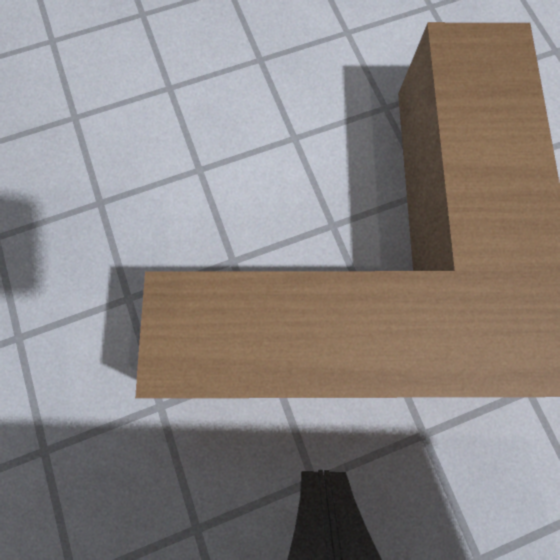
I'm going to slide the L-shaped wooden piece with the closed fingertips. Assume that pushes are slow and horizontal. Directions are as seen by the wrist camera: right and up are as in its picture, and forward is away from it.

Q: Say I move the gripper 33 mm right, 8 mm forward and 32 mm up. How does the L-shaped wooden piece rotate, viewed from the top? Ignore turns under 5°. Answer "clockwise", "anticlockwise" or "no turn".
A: anticlockwise

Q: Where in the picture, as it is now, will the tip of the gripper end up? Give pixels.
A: (457, 340)

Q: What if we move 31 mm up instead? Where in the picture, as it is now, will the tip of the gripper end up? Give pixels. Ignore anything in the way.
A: (321, 351)

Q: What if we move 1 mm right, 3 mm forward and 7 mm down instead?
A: (325, 520)
